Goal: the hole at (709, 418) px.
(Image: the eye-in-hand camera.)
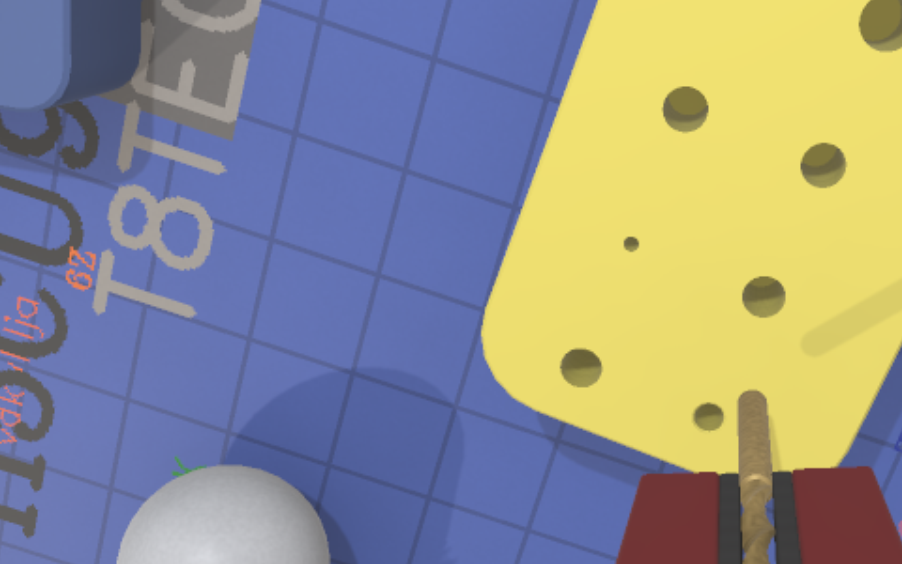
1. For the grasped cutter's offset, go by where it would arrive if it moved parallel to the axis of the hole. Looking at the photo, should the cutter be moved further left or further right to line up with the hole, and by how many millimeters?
Further left, 5 mm
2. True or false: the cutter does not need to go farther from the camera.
False
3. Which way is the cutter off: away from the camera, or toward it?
toward
